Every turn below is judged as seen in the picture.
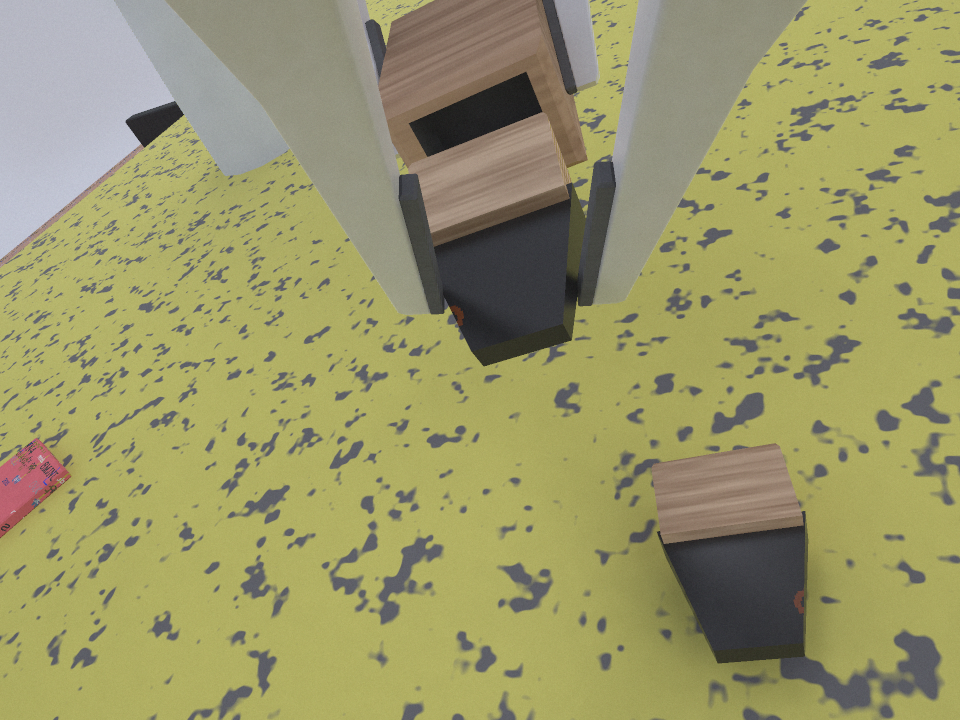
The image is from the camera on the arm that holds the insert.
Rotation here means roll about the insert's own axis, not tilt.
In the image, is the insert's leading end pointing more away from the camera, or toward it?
away
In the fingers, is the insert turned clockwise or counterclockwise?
counterclockwise
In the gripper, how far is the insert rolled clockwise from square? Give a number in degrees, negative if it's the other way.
-18
